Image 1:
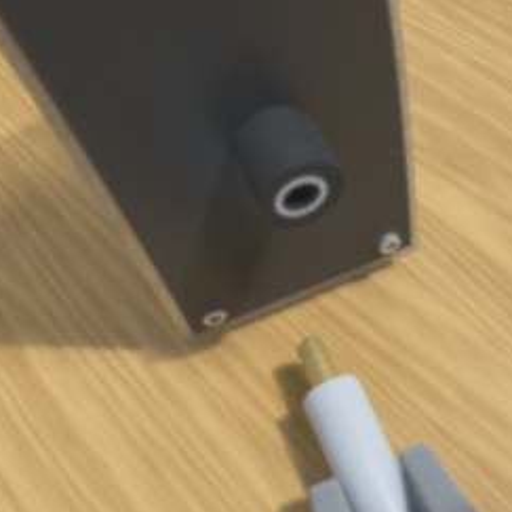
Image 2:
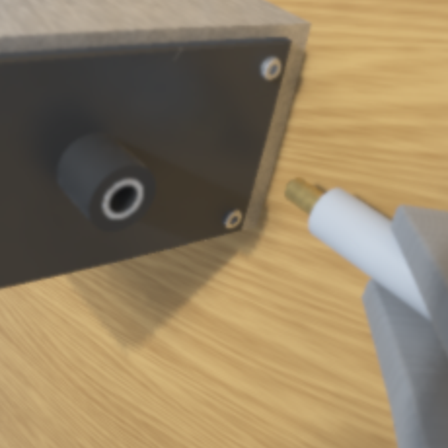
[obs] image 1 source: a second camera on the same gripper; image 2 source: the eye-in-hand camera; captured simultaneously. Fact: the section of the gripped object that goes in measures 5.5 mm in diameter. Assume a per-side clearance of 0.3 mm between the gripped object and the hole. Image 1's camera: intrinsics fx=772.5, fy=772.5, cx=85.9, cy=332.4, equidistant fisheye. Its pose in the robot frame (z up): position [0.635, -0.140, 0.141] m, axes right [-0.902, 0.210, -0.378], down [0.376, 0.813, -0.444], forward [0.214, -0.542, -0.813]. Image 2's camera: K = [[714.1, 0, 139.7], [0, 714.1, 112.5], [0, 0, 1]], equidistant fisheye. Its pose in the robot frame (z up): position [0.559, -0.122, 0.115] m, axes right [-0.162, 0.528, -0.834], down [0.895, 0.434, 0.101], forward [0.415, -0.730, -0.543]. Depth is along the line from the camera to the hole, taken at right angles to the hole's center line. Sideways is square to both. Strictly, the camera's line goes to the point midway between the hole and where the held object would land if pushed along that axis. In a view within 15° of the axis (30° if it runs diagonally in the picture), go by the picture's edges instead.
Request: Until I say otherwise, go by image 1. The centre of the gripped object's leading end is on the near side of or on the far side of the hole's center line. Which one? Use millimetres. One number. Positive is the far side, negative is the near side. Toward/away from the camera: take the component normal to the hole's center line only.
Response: 42
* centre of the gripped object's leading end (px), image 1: (307, 343)
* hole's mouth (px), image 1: (301, 196)
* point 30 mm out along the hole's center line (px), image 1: (388, 376)
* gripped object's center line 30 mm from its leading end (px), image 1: (372, 484)
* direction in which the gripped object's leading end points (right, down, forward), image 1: [-0.25, -0.80, 0.55]
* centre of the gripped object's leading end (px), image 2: (291, 186)
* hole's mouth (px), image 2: (123, 199)
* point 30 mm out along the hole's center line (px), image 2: (229, 305)
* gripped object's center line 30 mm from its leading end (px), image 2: (398, 260)
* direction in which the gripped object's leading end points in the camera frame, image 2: [-0.54, -0.40, 0.74]
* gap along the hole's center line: 0 mm
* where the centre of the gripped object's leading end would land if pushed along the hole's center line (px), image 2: (290, 186)
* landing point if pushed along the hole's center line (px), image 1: (307, 342)
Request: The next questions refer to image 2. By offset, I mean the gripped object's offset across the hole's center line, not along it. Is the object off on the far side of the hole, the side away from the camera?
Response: Yes
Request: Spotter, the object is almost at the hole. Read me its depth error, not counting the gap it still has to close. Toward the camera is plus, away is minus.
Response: -37 mm
